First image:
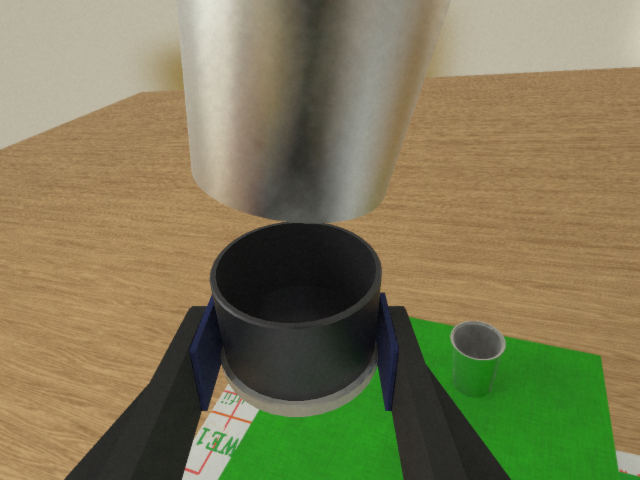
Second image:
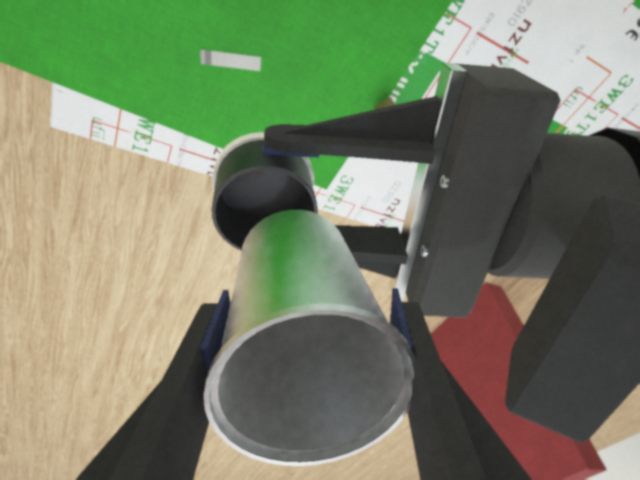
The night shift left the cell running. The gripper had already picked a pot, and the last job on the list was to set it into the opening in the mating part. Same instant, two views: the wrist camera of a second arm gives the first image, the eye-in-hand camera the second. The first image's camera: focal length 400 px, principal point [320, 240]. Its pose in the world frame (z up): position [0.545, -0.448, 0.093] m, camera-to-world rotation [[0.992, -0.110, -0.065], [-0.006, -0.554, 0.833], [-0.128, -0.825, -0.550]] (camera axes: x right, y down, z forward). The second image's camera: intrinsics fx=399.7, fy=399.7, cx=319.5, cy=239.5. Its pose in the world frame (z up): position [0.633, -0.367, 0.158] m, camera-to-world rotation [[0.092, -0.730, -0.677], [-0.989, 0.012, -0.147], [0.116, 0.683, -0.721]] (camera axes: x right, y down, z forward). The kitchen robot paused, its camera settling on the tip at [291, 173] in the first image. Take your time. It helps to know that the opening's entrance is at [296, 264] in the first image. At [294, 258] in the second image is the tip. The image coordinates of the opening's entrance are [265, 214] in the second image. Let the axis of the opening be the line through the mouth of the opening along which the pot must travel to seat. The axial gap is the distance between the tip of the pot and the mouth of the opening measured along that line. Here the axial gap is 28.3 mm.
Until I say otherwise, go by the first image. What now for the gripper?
Tilt the pot's tail end 9 degrees left, pivoting on its tip. Shift the pot 8.8 mm away from the camera. Then push it straight in.
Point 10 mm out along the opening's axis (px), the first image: [294, 230]
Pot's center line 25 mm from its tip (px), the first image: [310, 22]
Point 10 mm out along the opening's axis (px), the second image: [266, 229]
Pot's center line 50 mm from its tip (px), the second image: [310, 366]
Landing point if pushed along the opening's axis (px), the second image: [288, 213]
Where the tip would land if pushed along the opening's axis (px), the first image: [298, 288]
